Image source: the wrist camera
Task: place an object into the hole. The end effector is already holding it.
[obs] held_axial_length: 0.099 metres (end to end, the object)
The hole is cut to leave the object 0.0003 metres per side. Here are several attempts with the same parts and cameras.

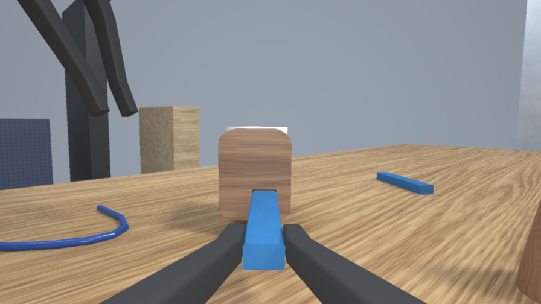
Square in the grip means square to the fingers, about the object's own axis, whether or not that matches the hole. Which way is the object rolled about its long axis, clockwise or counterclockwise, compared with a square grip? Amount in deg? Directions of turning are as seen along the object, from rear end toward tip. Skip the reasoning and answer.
0°
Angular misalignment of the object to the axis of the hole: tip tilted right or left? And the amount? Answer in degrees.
0°
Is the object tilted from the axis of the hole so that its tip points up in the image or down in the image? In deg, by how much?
0°
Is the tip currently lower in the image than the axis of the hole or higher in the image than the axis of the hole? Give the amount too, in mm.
0 mm
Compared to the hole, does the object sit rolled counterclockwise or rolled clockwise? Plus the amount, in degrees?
0°

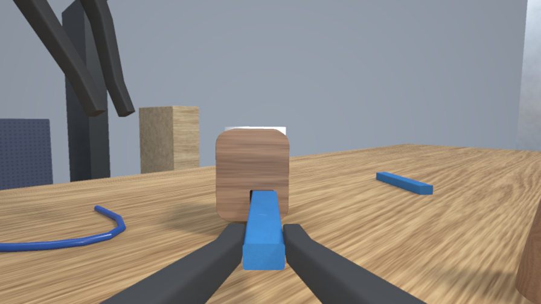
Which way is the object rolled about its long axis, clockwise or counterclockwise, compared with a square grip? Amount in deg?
0°
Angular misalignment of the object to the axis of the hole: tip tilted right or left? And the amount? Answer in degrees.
0°
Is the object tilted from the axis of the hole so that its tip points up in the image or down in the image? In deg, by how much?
0°
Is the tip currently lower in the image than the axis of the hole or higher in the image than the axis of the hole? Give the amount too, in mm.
0 mm
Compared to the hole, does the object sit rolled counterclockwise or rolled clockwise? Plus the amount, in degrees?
0°

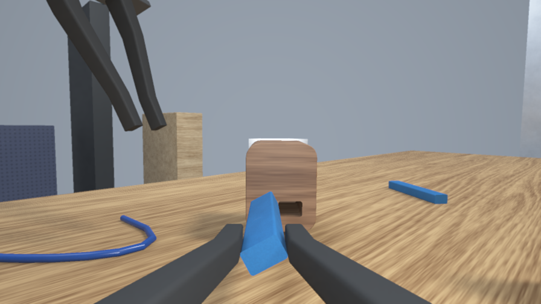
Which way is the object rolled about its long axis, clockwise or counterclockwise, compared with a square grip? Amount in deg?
Counterclockwise, 28°
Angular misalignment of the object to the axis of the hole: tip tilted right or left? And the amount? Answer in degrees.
0°
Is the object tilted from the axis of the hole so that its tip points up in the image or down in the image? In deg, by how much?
Down, 1°
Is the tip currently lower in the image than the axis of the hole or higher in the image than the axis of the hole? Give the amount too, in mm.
Higher, 7 mm
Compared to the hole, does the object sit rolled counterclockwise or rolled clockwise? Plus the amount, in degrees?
Counterclockwise, 28°

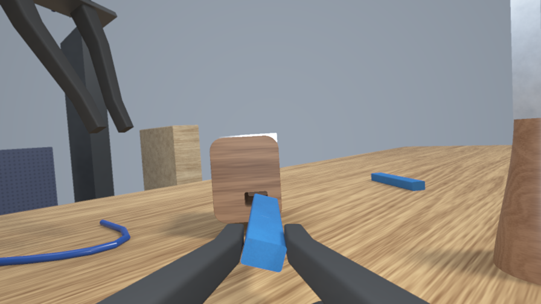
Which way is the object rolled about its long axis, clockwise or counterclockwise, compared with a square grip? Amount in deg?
Clockwise, 13°
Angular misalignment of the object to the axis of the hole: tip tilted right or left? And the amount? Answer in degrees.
0°
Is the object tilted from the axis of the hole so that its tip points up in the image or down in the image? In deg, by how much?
0°
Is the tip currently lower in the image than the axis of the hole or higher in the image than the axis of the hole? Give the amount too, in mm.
0 mm
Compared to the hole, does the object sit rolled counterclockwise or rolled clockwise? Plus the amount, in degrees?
Clockwise, 17°

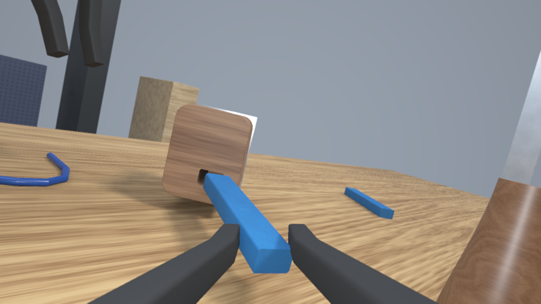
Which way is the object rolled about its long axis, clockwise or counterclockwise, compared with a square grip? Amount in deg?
Clockwise, 15°
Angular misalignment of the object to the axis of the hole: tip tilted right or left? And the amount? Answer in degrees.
Left, 22°
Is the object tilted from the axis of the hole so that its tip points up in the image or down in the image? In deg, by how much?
Up, 9°
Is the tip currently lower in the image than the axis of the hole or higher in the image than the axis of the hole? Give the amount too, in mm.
Lower, 1 mm
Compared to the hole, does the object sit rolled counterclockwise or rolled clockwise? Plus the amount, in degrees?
Clockwise, 1°

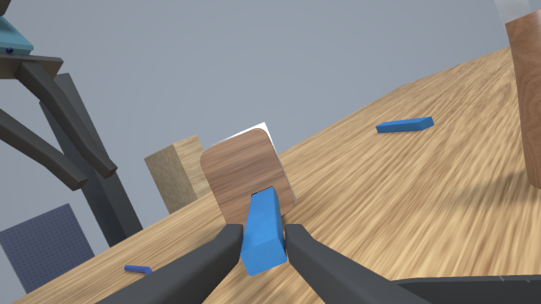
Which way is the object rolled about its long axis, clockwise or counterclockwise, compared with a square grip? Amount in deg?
Counterclockwise, 23°
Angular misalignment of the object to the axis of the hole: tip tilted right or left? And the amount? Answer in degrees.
0°
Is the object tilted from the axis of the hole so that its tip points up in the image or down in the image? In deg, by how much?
0°
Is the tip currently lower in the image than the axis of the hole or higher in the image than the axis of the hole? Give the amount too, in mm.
0 mm
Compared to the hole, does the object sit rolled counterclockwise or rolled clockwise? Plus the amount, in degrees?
0°

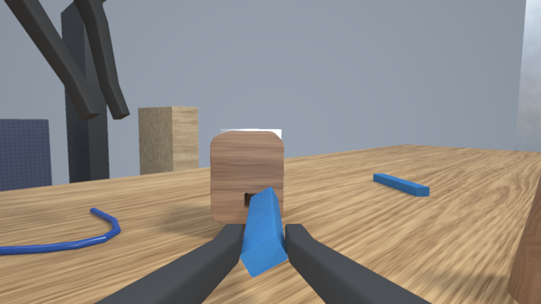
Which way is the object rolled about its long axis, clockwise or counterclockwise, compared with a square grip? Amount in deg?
Counterclockwise, 29°
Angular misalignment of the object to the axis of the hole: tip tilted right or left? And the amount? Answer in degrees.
0°
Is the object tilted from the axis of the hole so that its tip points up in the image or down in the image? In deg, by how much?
0°
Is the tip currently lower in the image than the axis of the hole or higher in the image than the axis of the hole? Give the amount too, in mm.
Higher, 2 mm
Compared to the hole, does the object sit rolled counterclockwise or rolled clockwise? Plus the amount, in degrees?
Counterclockwise, 29°

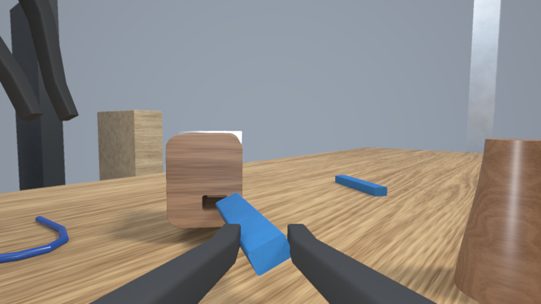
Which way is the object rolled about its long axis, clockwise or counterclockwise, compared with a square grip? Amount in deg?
Counterclockwise, 25°
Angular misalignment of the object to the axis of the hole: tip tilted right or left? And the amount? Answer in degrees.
Left, 11°
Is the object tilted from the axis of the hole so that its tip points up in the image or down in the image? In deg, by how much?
Down, 2°
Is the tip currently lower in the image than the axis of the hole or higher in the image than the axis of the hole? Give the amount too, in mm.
0 mm
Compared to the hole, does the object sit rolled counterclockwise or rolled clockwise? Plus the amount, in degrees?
Counterclockwise, 24°
